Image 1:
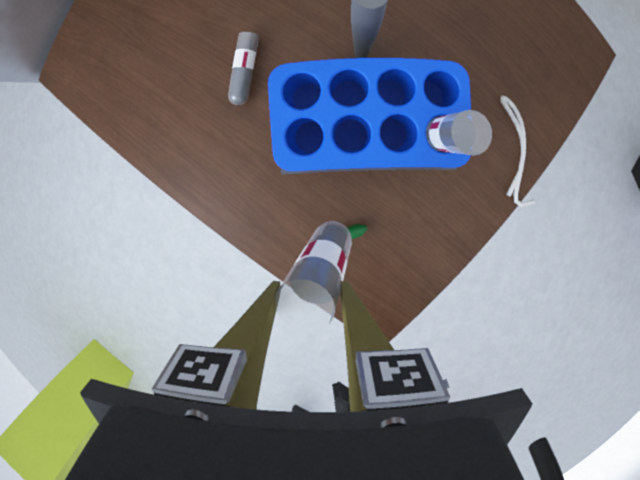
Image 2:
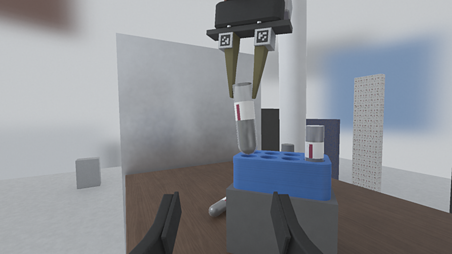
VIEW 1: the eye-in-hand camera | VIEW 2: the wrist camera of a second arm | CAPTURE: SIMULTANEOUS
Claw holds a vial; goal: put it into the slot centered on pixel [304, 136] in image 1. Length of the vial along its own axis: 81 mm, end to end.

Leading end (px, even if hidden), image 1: (334, 235)
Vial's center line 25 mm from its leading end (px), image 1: (328, 250)
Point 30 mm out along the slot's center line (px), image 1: (295, 135)
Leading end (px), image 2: (248, 154)
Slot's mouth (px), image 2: (249, 155)
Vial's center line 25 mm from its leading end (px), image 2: (246, 133)
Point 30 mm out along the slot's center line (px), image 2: (249, 135)
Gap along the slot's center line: 13.7 mm
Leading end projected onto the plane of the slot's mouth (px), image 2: (248, 166)
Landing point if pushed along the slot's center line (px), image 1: (335, 228)

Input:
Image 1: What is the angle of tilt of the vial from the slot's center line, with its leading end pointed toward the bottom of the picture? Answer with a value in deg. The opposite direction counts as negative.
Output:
-1

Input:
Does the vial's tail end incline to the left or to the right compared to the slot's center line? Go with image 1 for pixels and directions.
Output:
Left

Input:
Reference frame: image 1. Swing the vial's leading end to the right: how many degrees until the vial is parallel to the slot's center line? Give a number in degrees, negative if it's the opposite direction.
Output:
-5

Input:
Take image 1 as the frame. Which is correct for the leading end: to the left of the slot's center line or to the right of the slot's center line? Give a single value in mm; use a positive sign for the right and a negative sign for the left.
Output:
19.8

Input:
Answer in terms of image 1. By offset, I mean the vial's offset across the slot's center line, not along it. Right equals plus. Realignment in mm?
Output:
-19.8 mm

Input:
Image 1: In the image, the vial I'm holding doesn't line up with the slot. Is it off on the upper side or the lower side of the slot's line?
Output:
lower

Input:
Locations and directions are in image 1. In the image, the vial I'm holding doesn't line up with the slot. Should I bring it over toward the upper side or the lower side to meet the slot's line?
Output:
upper
